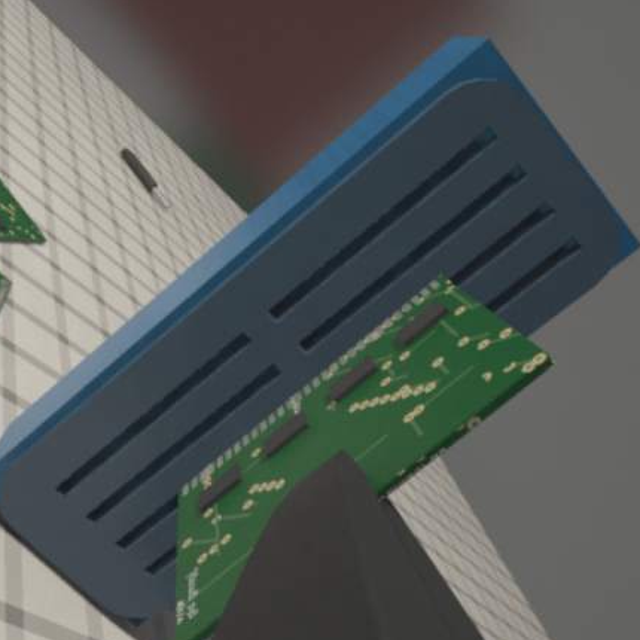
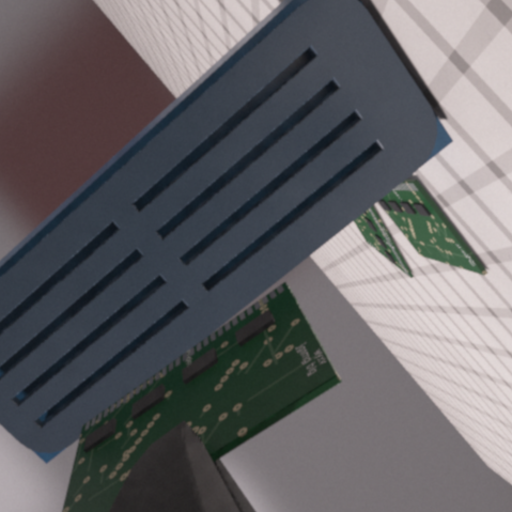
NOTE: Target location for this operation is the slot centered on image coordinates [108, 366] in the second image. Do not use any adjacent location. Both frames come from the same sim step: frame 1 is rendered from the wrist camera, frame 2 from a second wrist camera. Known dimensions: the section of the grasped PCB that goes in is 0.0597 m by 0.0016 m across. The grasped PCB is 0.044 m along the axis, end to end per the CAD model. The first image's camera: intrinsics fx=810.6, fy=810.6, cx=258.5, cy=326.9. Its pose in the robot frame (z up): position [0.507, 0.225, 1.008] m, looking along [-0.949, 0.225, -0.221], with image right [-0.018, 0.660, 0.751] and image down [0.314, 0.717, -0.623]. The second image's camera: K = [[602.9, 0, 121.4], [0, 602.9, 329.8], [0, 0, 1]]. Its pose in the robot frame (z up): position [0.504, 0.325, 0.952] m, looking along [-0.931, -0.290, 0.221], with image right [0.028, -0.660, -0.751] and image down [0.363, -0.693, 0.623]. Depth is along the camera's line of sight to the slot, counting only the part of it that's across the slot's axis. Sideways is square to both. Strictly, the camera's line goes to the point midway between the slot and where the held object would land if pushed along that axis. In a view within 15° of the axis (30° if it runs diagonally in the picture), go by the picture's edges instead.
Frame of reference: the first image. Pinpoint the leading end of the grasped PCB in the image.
(309,388)
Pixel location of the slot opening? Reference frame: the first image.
(379,228)
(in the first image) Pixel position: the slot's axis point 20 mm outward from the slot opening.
(394,251)
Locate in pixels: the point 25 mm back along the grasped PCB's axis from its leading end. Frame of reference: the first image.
(333,448)
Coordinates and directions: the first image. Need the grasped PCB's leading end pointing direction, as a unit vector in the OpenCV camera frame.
[-0.08, -0.28, 0.96]
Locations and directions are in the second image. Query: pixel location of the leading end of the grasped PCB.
(179,360)
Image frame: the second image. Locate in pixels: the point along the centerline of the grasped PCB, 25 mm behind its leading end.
(181,416)
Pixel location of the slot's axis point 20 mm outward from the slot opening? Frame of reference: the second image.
(107,394)
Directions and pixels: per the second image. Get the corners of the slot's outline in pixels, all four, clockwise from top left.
(34,421), (182,300), (188,307), (40,427)
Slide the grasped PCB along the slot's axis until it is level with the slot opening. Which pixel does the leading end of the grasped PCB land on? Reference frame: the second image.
(166,306)
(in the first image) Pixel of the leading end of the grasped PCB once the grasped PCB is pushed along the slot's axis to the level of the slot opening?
(297,312)
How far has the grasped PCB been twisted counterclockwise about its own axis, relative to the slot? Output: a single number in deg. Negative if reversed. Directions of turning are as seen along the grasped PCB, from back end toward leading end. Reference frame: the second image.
-1
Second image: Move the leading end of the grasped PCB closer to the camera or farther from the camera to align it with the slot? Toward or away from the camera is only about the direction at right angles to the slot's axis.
farther
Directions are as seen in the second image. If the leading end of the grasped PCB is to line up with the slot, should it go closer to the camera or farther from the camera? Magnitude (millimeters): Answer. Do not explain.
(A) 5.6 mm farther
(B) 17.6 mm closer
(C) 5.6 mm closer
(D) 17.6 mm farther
D
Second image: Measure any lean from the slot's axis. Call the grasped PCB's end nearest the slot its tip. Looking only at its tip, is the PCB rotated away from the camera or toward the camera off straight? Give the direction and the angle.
Toward the camera, 3°
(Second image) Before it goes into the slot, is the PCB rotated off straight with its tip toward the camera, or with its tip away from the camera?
It's rotated with its tip toward the camera.
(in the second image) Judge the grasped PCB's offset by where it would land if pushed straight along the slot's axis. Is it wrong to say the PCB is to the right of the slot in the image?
No
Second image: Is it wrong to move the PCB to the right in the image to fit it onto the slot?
Yes
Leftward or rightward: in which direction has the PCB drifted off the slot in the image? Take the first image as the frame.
Leftward
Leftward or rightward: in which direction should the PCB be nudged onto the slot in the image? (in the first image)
Rightward
